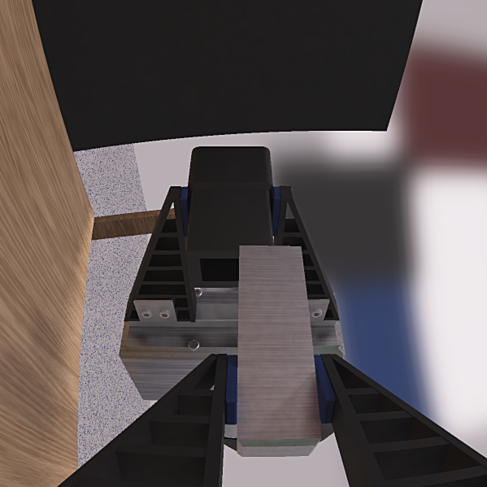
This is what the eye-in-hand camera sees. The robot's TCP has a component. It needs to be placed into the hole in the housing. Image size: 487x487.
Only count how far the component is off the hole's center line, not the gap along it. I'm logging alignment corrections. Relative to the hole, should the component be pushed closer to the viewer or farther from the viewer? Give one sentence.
It should be pushed farther from the viewer.

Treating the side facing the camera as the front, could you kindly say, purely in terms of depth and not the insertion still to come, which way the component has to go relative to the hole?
Toward the back

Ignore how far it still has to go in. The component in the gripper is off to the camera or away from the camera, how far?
To the camera, 10.4 mm.

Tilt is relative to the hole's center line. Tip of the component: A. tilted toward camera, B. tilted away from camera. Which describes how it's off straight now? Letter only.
B

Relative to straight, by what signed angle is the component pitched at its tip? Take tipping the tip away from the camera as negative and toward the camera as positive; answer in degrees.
-6°

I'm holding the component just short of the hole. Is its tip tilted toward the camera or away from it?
Away from the camera.

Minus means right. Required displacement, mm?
11.4 mm

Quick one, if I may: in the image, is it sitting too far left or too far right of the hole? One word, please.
right
